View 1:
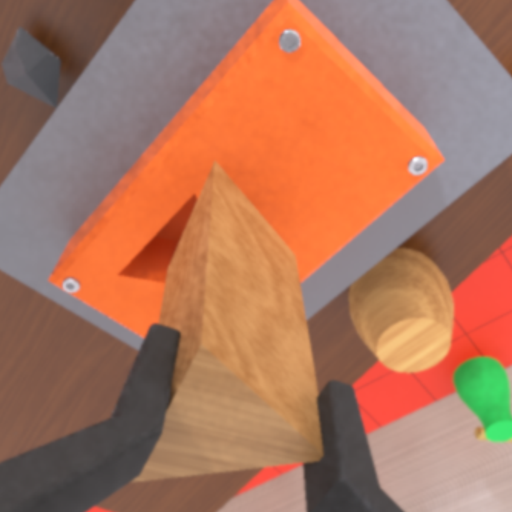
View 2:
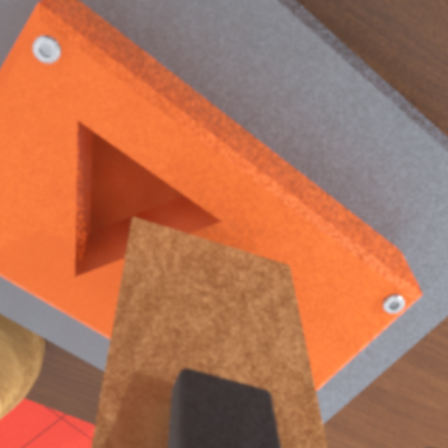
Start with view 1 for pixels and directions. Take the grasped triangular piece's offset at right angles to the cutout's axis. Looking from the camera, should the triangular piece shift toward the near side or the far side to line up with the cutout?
Far side
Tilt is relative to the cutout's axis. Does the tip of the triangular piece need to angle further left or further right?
Further right
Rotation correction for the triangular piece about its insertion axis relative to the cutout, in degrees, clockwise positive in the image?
+18
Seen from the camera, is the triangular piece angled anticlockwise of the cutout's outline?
Yes
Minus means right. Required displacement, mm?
10.1 mm
